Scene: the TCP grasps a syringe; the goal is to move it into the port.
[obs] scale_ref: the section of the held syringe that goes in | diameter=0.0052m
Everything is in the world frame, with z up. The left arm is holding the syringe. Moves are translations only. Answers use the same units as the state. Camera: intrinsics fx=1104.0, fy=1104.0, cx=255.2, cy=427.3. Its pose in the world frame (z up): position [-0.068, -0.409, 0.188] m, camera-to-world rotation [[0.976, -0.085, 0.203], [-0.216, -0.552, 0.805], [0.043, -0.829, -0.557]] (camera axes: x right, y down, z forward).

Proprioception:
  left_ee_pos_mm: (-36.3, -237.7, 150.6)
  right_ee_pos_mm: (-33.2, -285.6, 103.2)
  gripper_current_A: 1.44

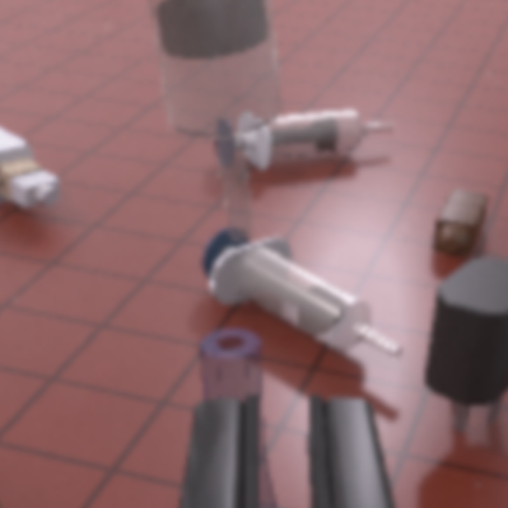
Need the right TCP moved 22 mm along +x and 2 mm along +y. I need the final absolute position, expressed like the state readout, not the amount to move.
(-11.2, -283.6, 103.2)
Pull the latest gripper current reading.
1.44 A
